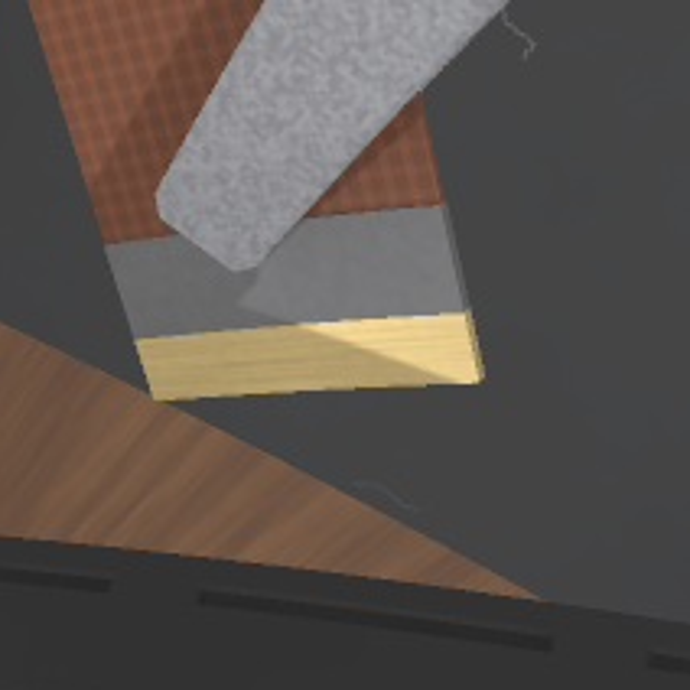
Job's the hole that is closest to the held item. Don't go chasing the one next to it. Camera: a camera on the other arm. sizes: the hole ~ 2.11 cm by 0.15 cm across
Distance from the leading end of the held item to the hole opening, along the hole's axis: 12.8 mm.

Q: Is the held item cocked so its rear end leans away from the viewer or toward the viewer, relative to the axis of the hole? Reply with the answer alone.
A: Away
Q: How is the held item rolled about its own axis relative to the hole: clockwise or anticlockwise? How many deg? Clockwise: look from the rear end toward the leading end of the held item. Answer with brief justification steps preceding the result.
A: Across its leading end, its midline runs from (158, 397) to (481, 379)
Matched to the hole, that would run from (147, 409) to (489, 368)
So it's rolled about 8° clockwise
Final answer: Clockwise, 8 degrees
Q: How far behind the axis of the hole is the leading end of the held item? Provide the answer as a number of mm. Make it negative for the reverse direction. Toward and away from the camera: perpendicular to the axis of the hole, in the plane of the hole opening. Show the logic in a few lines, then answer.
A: Leading end at (310, 387), hole at (369, 615)
Gap along the axis ≈ 12.8 mm
Pushed straight in, it lands at (320, 571)
Its miss has a component of 46.2 px away from the viewer
Scale that way ≈ 10.08 px/mm
Offset = 46.2 / 10.08 = 4.6 mm
Final answer: 4.6
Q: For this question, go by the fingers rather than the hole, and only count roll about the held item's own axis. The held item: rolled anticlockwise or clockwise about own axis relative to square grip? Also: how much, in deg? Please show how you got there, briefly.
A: Across its leading end, its midline runs from (158, 397) to (481, 379)
Square in the fingers, that would run from (146, 409) to (489, 367)
So it's rolled about 9° clockwise
Final answer: Clockwise, 9 degrees
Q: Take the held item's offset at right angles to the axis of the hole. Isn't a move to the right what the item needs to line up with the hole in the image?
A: Yes
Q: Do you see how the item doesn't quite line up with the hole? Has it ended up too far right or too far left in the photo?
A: It's ended up too far left.
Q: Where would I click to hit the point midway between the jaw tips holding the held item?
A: (233, 210)
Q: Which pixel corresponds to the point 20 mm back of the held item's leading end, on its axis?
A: (216, 45)
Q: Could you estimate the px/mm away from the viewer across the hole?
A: 10.5
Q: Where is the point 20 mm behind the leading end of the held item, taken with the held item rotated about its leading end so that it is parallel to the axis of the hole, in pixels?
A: (293, 45)
